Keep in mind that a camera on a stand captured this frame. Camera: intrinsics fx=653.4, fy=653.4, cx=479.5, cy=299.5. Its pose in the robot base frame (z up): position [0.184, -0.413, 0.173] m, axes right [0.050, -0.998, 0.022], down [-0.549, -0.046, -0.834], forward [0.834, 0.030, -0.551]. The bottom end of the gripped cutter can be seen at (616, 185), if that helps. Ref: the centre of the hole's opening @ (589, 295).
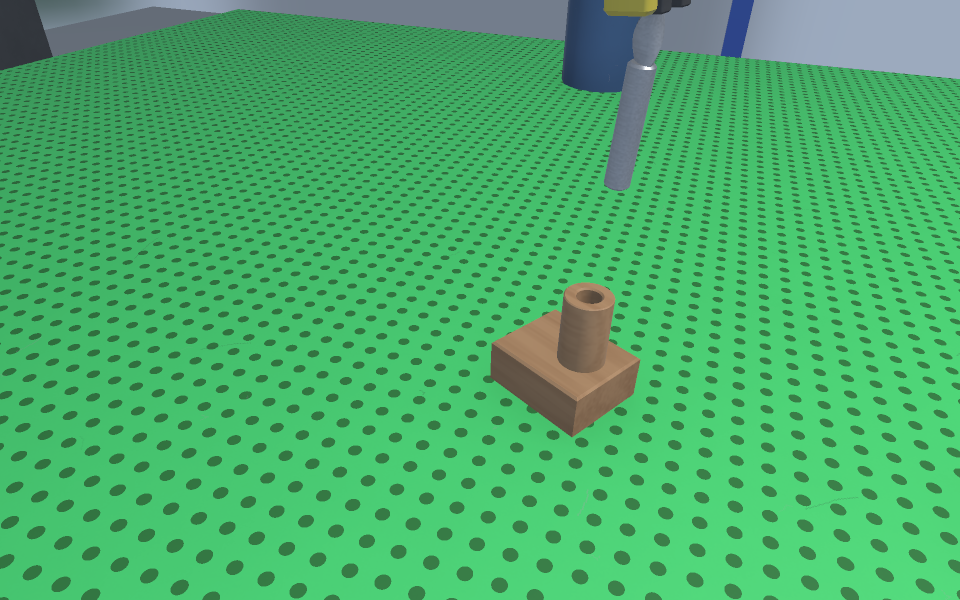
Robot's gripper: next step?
Tilt the gripped cutter's upper end 3.3° to the left and 3.7° further from the camera, pivoting on its leading end. Move the gripped cutter 3.6 mm to the left and 6.8 mm further from the camera. Then slide it straight in.

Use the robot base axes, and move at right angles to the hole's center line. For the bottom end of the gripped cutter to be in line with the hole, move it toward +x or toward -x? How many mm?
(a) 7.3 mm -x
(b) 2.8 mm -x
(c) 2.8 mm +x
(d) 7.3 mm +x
d

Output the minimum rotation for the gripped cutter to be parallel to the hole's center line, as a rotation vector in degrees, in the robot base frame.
[-3, 4, 0]

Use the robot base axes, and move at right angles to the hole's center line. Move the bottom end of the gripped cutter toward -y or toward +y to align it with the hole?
+y

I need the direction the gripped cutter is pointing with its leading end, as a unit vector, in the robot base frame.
[0.07, 0.05, -1.00]

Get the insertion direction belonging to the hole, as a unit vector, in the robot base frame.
[0.00, 0.00, -1.00]

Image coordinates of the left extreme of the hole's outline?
(576, 293)

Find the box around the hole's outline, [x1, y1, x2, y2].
[576, 288, 602, 302]

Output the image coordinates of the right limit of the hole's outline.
(602, 297)

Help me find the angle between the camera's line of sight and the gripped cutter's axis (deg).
63.6°

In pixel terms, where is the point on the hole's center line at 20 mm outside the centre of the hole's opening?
(596, 245)

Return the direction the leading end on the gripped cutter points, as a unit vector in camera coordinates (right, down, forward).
[-0.06, 0.79, 0.61]

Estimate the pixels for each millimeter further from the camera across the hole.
1.5

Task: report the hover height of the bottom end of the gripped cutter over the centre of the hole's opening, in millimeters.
45.0 mm

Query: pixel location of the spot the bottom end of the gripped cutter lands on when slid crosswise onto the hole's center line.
(605, 176)

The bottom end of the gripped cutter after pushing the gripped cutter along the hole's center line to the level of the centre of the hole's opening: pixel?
(598, 307)

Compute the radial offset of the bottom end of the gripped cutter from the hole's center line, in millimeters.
7.7 mm
